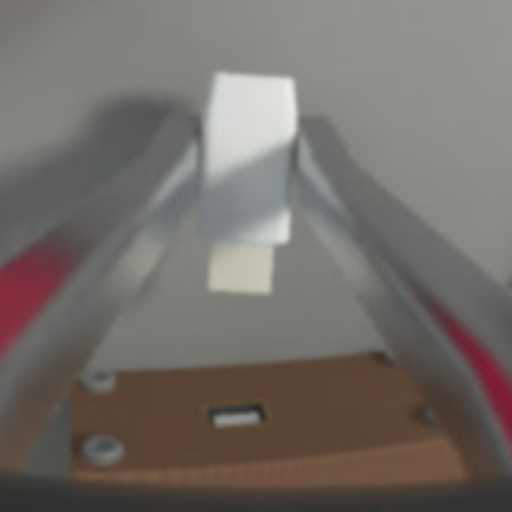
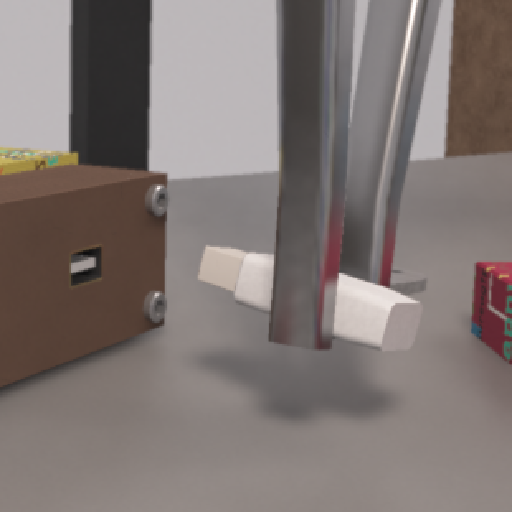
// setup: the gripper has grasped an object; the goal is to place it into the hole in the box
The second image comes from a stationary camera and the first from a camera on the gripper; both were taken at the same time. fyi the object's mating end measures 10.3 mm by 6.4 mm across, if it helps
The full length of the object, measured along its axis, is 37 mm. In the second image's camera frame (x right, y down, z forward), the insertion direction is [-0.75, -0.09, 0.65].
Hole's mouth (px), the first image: [236, 414]
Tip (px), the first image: [238, 287]
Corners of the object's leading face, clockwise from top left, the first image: [209, 280], [268, 284], [269, 294], [207, 290]
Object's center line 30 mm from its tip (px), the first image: [249, 114]
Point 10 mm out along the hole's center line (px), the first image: [236, 369]
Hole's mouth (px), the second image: [86, 265]
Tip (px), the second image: [215, 263]
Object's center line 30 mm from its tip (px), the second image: [365, 314]
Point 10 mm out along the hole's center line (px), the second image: [127, 272]
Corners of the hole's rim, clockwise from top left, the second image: [70, 253], [101, 245], [101, 277], [70, 286]
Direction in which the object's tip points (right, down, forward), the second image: [-0.69, -0.23, 0.68]
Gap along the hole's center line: 29.2 mm
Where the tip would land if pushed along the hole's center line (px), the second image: [87, 243]
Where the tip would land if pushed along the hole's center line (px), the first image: [238, 427]
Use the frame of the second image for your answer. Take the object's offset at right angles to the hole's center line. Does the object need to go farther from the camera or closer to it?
Farther from the camera, by 0.8 mm.
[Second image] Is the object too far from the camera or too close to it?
Too close to the camera, by 0.8 mm.
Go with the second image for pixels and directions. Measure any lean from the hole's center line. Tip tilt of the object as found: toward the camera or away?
As found, the tip is tilted 2° away from the camera.
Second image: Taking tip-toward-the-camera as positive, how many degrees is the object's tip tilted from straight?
-2 degrees
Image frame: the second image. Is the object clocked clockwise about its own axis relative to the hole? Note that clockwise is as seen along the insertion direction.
Yes
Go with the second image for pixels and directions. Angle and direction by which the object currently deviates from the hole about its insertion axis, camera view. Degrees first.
10° clockwise
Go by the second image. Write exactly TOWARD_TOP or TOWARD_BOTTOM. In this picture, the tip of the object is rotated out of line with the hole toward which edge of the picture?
TOWARD_TOP
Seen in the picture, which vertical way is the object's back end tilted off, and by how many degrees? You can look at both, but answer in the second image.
Down, 9°
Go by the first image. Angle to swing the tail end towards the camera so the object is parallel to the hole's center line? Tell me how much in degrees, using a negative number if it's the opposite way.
9
